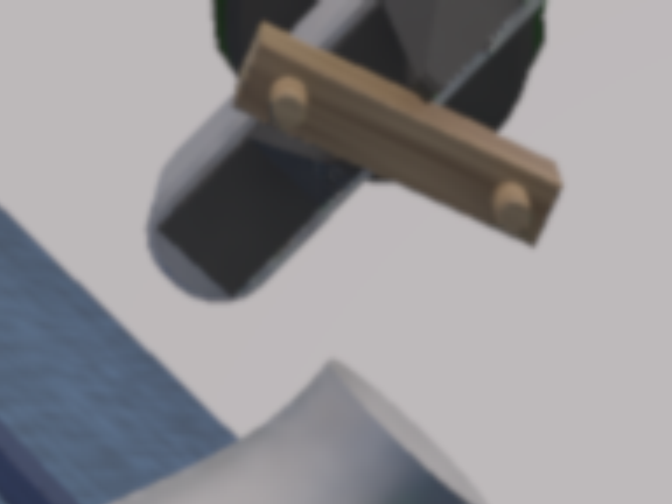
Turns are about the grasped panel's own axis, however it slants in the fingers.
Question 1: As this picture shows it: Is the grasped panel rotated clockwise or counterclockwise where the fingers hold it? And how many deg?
Counterclockwise, 19.5 deg
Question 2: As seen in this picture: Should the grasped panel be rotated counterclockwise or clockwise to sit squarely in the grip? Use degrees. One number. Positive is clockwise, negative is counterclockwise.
19.5
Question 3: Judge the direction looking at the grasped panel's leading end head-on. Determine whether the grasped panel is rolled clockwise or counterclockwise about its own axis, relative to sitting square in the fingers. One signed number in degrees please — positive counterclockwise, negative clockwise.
19.5
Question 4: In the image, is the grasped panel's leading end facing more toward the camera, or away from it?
Toward
